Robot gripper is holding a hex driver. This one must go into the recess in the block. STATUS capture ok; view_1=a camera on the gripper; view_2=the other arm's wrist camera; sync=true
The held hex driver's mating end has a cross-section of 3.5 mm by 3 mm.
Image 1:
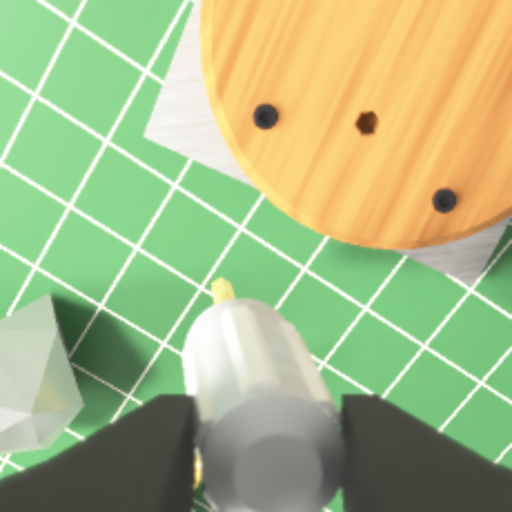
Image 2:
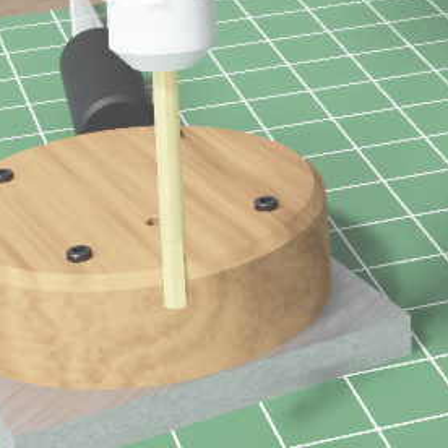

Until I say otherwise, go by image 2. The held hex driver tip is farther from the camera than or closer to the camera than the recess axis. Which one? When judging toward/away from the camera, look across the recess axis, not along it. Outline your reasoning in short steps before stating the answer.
Tip at (176, 306), recess at (157, 220)
Gap along the axis ≈ 2.1 mm
Pushed straight in, it lands at (178, 320)
Its miss has a component of 101.0 px closer to the camera
Scale that way ≈ 2.87 px/mm
Offset = 101.0 / 2.87 = 35.2 mm
Answer: Closer
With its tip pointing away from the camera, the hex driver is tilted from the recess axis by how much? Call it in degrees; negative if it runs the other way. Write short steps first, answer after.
If it were straight, the hex driver would be seen about 64° from end-on
It's seen about 71° from end-on
Its tail end leans 71 - 64 = 7° farther from the camera, so its tip points closer to the camera
Answer: -7
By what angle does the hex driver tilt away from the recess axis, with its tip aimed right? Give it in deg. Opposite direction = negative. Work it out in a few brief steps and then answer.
Tip at (176, 306)
30 mm back along its center line: (165, 94)
If it were straight, that would be at (158, 101)
The difference has a component of 8.2 px right
At about 7.3 px/mm, that's 8.2 / 7.3 = 1.1 mm
Its tail end leans asin(1.1 / 30) = 2° that way, so its tip points left
Answer: -2
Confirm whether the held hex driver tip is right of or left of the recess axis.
Right
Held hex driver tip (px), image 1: (221, 287)
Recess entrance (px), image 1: (368, 123)
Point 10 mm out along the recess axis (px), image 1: (374, 133)
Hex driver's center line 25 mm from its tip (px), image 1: (233, 327)
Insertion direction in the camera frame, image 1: [0.00, -0.44, 0.90]
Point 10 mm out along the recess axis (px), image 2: (151, 161)
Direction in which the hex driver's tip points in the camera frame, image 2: [0.05, 1.00, 0.07]
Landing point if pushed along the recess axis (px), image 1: (221, 283)
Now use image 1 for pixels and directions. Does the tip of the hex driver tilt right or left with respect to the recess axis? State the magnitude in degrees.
6 degrees left
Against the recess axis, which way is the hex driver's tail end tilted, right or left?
Right
